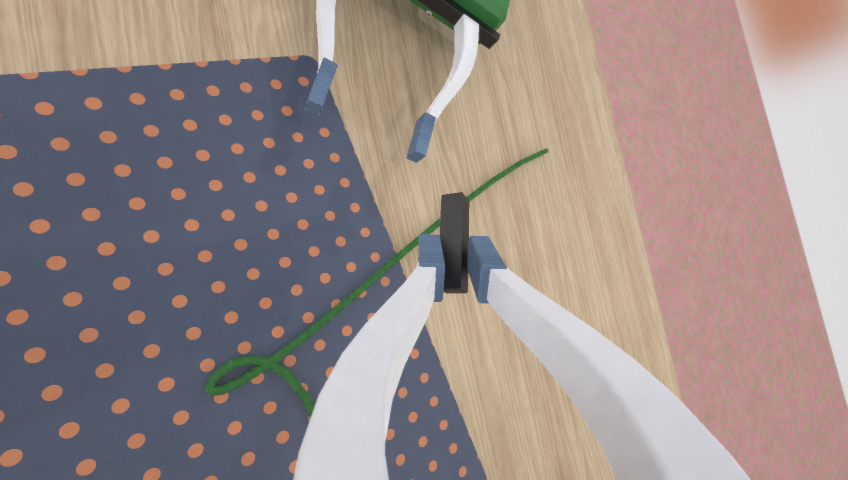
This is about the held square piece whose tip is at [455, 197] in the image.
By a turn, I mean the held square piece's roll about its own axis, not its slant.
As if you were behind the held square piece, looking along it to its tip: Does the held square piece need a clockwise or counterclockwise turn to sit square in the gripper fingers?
Clockwise

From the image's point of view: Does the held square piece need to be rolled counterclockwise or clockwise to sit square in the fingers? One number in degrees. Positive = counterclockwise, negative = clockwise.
-26
